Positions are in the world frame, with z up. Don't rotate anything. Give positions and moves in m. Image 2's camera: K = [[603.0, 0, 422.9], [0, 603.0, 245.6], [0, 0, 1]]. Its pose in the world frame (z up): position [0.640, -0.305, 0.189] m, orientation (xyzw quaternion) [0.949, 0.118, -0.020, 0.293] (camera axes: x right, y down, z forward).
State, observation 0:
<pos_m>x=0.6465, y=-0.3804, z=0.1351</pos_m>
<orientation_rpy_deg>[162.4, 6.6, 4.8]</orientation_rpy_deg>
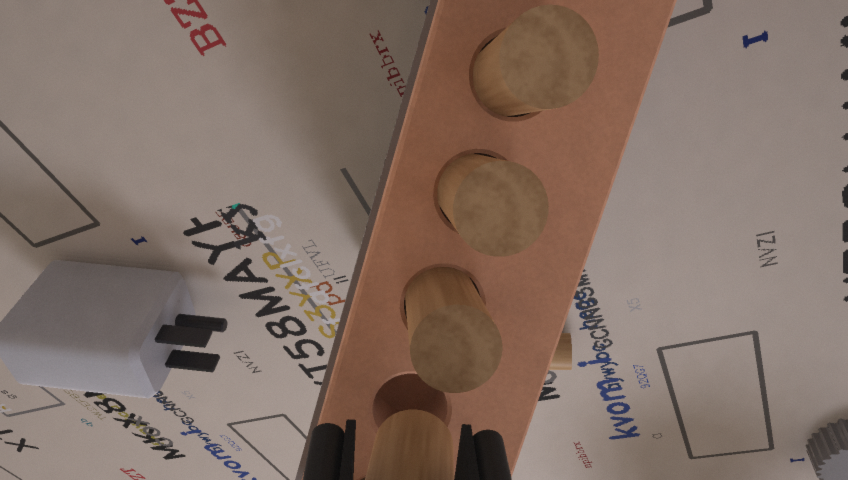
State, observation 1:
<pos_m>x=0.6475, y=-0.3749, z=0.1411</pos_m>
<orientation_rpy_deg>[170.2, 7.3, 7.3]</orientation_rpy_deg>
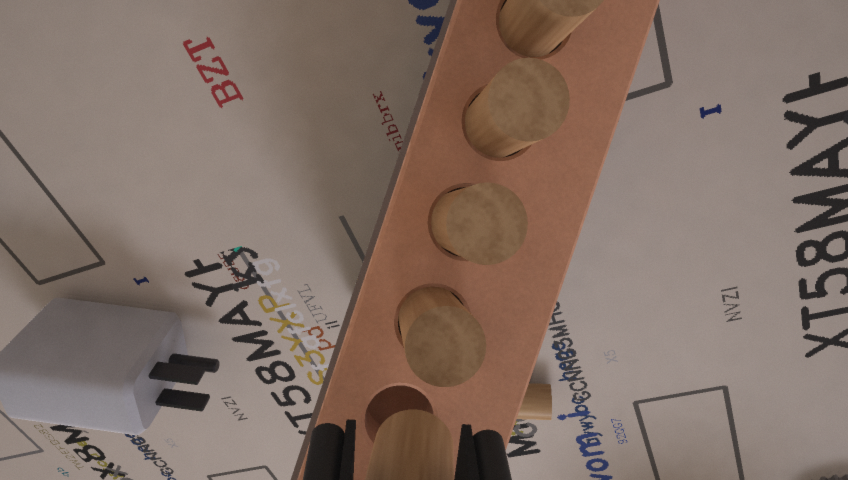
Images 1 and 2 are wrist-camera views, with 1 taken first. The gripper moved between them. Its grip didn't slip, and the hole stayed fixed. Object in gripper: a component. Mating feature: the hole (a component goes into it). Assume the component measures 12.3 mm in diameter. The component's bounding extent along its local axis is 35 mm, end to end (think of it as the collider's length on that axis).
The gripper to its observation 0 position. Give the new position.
x=0.6465, y=-0.3804, z=0.1351

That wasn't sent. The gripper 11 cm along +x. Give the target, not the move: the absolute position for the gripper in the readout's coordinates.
x=0.7575, y=-0.3749, z=0.1411
